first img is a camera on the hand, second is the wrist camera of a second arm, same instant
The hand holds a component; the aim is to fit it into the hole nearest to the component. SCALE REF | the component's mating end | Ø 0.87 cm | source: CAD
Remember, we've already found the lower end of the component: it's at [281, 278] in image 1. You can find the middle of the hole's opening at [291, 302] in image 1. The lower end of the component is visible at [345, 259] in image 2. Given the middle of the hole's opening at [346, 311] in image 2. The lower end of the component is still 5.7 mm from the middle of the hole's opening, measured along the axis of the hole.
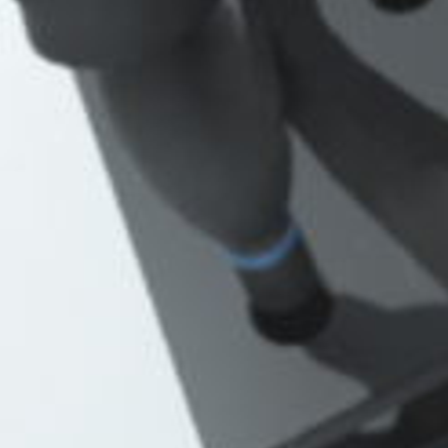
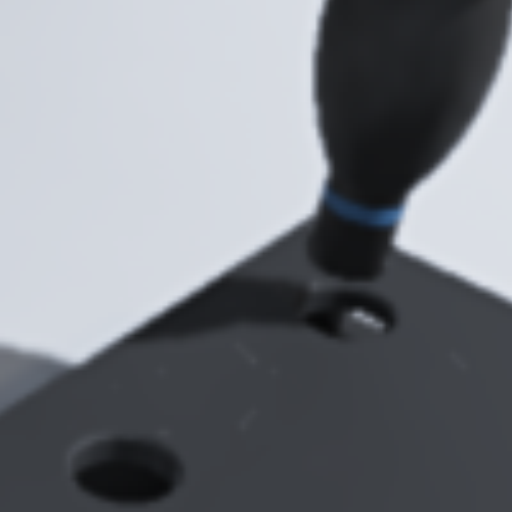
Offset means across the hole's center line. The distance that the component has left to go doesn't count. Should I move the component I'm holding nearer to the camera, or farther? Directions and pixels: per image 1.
I should move it farther.
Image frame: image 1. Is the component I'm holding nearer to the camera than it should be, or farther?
It's nearer than it should be.
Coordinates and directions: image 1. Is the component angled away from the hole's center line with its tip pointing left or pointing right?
right
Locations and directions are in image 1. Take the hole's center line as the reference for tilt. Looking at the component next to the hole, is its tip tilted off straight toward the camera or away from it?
Its tip is tilted off toward the camera.
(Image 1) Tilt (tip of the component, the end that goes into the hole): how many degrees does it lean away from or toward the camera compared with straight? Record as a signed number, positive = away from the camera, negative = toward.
-5.0°
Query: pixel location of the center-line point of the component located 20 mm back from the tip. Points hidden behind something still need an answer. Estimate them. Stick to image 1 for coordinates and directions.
[215, 146]
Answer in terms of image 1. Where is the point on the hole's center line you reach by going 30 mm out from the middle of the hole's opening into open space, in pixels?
[213, 116]
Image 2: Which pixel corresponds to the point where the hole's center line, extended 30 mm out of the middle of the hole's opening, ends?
[393, 46]
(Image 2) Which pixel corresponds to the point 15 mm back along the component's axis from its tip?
[383, 131]
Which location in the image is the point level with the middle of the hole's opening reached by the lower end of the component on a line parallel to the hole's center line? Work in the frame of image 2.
[336, 306]
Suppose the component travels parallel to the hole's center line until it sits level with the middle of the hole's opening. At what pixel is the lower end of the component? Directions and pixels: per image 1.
[295, 311]
